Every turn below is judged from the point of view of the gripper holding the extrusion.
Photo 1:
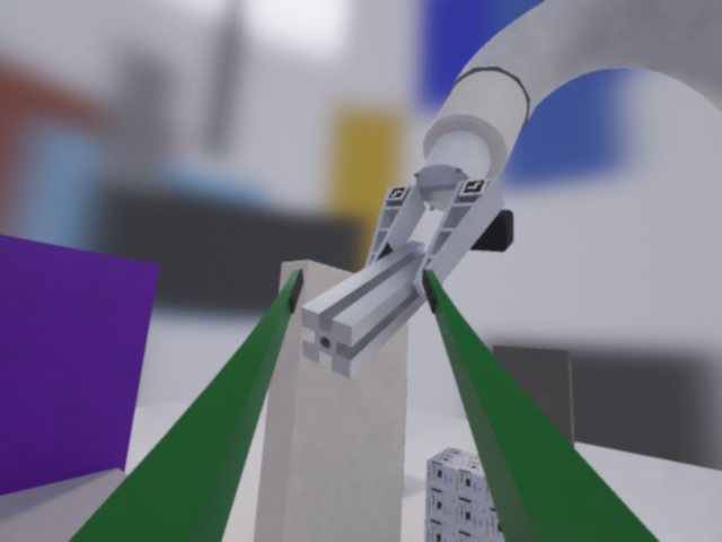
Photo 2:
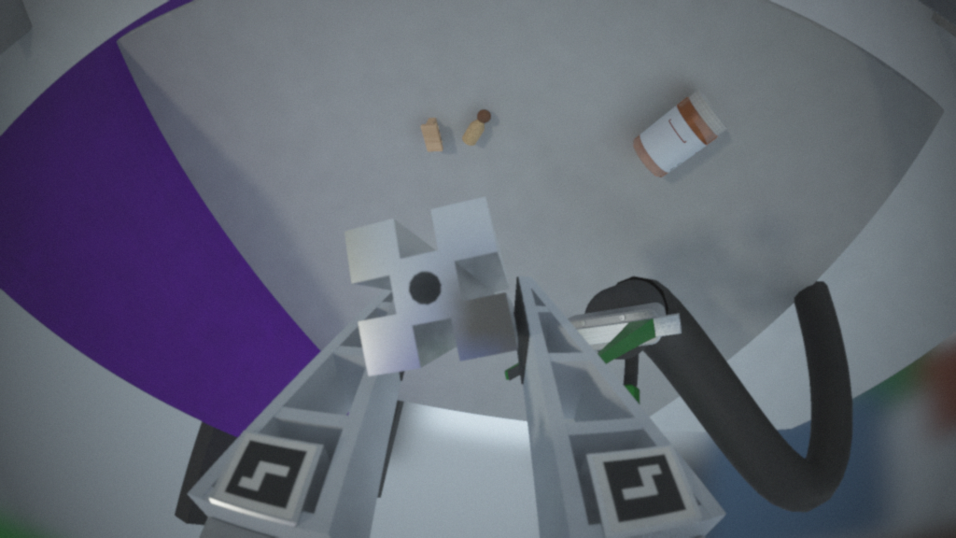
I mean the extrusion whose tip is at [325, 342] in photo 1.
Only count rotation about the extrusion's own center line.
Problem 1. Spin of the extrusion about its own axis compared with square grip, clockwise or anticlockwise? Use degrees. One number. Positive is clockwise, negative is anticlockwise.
-12.7
